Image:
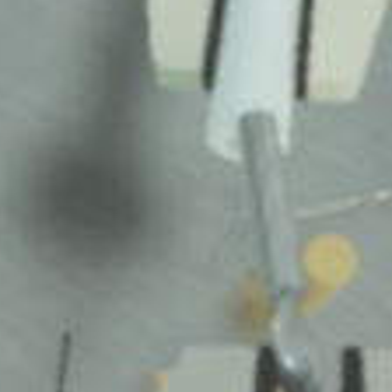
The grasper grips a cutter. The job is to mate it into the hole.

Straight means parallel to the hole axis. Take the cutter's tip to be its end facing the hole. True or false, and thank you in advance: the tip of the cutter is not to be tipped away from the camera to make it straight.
True
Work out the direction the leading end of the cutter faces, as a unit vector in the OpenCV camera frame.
[-0.18, -0.74, 0.65]
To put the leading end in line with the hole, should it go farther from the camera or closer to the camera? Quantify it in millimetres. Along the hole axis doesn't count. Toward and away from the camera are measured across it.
farther, 11.9 mm
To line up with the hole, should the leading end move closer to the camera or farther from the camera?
farther
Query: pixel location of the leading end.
(256, 120)
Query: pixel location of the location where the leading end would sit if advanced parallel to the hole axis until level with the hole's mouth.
(257, 111)
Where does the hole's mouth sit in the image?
(247, 146)
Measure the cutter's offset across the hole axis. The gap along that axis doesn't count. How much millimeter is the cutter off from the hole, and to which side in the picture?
0.9 mm to the right
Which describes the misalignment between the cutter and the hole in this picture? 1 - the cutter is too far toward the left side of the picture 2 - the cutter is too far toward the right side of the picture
2
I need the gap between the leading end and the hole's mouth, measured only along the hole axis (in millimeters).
1.4 mm
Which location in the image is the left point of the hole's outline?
(227, 144)
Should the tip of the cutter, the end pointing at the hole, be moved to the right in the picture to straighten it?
Yes
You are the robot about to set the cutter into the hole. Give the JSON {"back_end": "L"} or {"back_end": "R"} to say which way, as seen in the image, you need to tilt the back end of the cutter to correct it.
{"back_end": "L"}
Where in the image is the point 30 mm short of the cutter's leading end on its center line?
(288, 307)
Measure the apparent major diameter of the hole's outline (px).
40 px
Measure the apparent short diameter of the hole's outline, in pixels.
17 px
